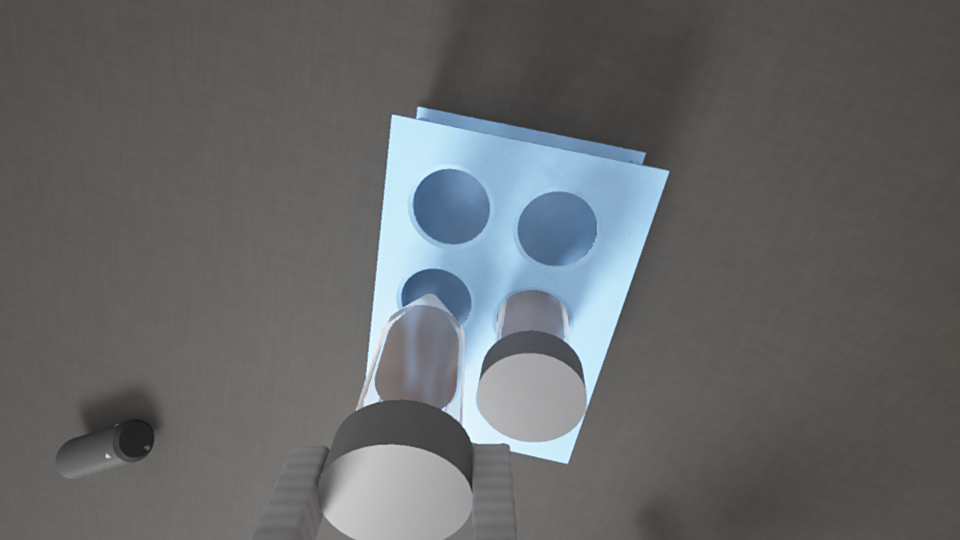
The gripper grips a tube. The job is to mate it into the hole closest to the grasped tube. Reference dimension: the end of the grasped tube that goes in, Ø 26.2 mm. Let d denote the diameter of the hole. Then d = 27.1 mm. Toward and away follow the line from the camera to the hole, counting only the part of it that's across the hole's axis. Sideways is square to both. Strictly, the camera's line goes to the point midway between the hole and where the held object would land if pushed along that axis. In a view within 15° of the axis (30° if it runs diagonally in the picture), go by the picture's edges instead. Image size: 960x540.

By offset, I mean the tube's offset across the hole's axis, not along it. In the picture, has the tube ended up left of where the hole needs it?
Yes
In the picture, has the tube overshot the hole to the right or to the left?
It has overshot to the left.
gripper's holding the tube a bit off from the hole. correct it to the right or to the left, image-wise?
to the right
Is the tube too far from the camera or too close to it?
Too close to the camera, by 4.2 mm.
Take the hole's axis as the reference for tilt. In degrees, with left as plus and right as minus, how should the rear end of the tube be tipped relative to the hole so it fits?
+8°
